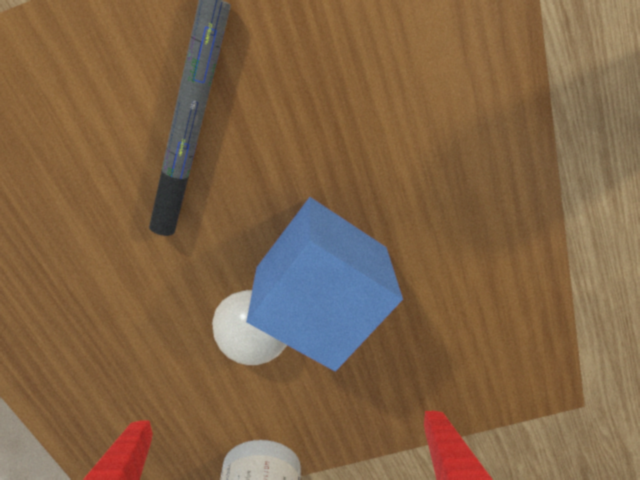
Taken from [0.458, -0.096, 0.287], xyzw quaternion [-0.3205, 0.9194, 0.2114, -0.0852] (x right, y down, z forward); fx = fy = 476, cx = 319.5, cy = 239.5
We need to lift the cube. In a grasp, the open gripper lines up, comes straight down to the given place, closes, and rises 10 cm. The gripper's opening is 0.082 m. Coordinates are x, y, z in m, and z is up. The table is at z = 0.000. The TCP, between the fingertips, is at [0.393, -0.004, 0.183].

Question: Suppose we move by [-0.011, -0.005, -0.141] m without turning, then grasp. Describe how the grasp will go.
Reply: It slips out as the fingers close.
